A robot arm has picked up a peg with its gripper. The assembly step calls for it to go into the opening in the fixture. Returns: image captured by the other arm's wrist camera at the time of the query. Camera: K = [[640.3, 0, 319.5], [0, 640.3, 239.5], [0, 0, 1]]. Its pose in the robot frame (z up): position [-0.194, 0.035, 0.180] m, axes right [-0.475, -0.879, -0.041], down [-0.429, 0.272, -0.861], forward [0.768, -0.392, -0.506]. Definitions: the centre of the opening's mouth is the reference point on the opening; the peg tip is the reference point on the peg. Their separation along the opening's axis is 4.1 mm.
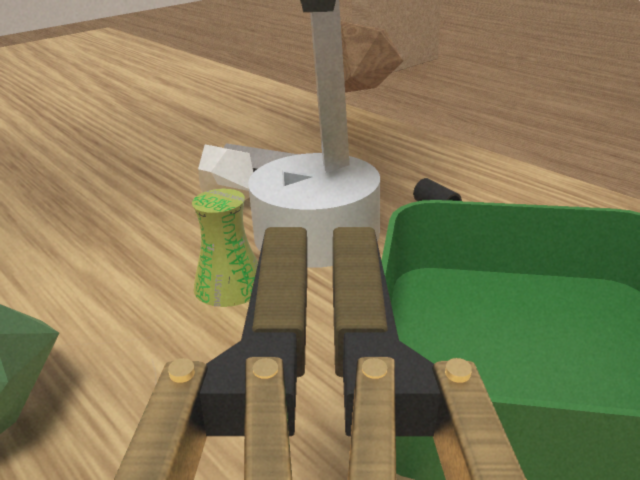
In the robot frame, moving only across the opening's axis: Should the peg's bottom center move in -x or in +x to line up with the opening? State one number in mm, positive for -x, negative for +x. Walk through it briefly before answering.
Move right ≈ -19.4 mm, along [-0.45, -0.89, 0.00]
Move away from the camera ≈ -0.7 mm, along [0.89, -0.45, 0.00]
x: -19.4 × -0.45 + -0.7 × 0.89 = 8.1 mm
So: -8.1
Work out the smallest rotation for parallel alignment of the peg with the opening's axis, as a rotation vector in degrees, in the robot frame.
[1, -3, 0]
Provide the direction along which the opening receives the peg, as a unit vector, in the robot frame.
[0.00, 0.00, -1.00]
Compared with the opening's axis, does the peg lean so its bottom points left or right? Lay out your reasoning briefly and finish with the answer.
Bottom at (332, 166)
50 mm back along its center line: (324, 66)
If it were straight, that would be at (329, 66)
The difference has a component of 4.3 px left
At about 2.17 px/mm, that's 4.3 / 2.17 = 2.0 mm
Its rear end leans asin(2.0 / 50) = 2° that way, so its bottom points right
So: right
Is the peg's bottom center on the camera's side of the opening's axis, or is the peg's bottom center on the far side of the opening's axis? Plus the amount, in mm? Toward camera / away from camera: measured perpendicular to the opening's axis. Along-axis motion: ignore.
far side, 0.7 mm
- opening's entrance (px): (294, 177)
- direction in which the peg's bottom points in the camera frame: [0.08, 0.88, 0.47]
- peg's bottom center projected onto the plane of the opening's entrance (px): (332, 174)
